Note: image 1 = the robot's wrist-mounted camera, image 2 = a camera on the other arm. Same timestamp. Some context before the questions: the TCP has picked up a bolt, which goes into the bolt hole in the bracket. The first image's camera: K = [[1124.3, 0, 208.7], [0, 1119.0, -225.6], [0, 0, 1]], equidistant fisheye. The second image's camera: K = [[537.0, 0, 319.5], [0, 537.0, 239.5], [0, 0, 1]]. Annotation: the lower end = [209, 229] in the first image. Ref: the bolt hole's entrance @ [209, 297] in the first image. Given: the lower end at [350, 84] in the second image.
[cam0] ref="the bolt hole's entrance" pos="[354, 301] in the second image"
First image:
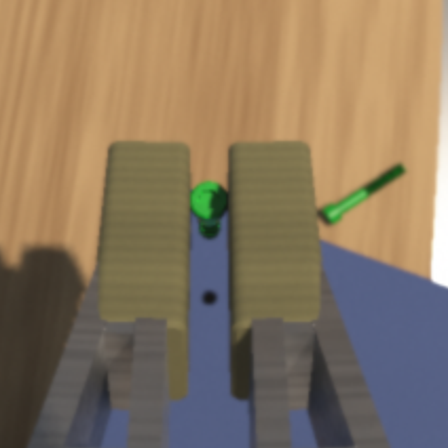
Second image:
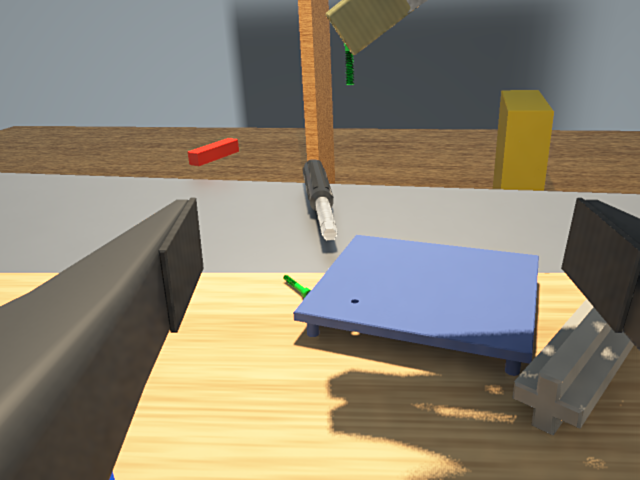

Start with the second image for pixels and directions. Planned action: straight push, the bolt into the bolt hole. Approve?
Yes. It's lined up and straight, so guide it straight in.
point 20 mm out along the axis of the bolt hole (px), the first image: [209, 286]
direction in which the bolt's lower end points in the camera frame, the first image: [0.00, 0.55, 0.84]
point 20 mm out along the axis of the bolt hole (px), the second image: [353, 256]
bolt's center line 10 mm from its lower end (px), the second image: [349, 52]
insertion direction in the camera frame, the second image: [0.05, 0.91, 0.41]
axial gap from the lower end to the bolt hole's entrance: 83.8 mm
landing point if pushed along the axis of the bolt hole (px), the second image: [355, 301]
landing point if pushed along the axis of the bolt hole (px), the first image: [209, 298]
